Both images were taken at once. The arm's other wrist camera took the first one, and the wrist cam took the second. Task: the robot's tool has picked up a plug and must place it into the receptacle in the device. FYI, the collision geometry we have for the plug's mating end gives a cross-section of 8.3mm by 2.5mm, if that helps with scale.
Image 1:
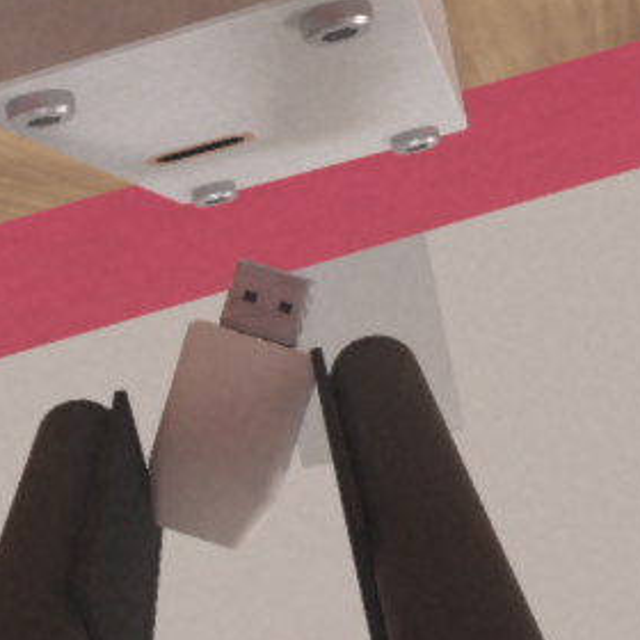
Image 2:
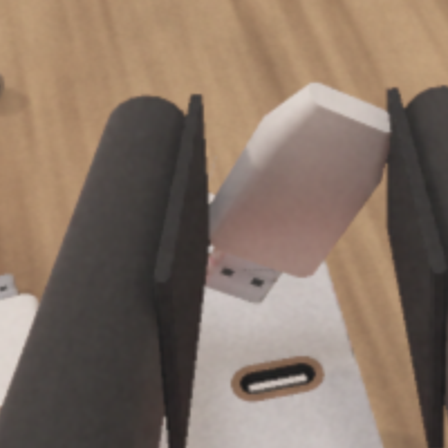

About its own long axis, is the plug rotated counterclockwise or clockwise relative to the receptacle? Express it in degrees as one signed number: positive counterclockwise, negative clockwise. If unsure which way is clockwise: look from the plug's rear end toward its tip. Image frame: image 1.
-11
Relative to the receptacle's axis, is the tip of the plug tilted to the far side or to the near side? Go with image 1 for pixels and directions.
Near side
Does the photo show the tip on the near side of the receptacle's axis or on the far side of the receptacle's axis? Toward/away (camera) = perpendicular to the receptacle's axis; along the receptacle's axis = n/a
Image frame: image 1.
Far side
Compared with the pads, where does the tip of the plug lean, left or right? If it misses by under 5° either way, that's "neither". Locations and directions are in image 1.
Right
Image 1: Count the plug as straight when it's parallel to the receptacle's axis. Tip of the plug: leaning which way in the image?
Right
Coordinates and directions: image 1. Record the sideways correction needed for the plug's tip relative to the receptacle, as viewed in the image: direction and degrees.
Left, 29°
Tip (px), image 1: [278, 269]
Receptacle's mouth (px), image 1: [199, 149]
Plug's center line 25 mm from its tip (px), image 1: [205, 506]
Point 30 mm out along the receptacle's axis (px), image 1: [263, 452]
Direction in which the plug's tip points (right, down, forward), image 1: [0.29, -0.95, -0.15]
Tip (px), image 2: [229, 288]
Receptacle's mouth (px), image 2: [277, 378]
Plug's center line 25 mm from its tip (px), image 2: [337, 129]
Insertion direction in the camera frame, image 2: [0.02, 0.71, 0.71]
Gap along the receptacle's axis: 12.6 mm
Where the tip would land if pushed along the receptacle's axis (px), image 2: [235, 357]
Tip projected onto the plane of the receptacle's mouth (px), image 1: [251, 145]
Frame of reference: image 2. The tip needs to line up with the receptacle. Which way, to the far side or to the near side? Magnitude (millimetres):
Near side, 3.6 mm
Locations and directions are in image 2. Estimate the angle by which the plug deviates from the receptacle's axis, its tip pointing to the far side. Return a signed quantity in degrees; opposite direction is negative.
-4
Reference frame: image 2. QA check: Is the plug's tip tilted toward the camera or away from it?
The tip is tilted 4° toward the camera.
